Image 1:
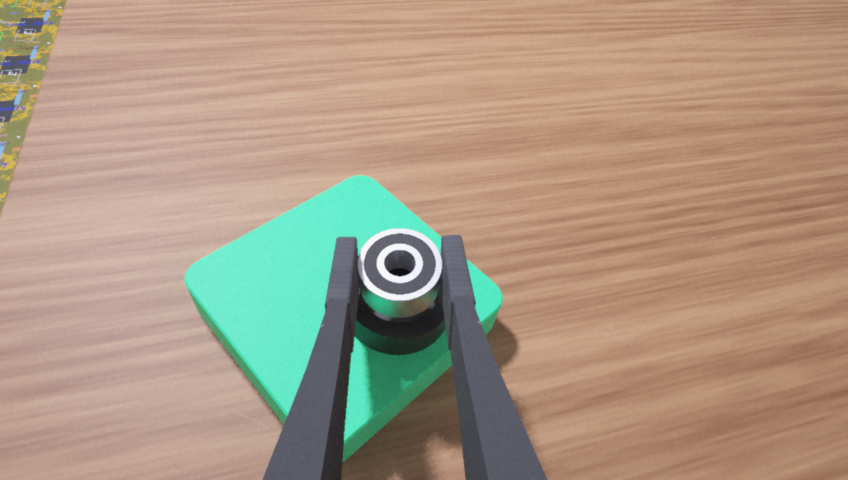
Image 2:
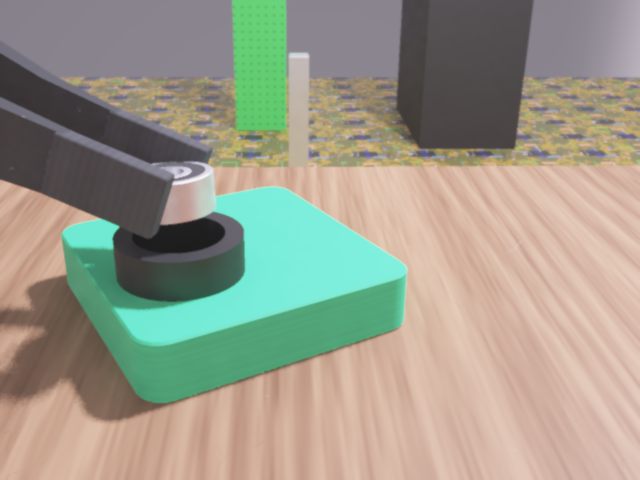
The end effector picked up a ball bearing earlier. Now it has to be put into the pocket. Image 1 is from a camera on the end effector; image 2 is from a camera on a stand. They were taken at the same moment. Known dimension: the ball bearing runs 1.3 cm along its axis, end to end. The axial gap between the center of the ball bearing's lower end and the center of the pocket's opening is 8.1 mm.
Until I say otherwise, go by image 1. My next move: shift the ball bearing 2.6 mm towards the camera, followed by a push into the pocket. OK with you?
Not yet. That move goes the wrong way. Swing the ball bearing's rear end 3° right and 5° away from the camera, pivoting on its lower end. Shift the ball bearing 2.6 mm away from the camera. Then guide it straight in.
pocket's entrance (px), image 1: (399, 287)
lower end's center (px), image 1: (399, 280)
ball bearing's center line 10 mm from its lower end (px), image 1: (399, 266)
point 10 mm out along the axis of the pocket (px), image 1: (401, 272)
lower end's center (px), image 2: (170, 209)
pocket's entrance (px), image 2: (179, 233)
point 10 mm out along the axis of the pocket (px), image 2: (177, 205)
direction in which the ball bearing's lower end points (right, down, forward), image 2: [0.05, 0.94, 0.33]
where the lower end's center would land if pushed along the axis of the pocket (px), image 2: (172, 232)
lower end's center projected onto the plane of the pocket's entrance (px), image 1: (397, 292)
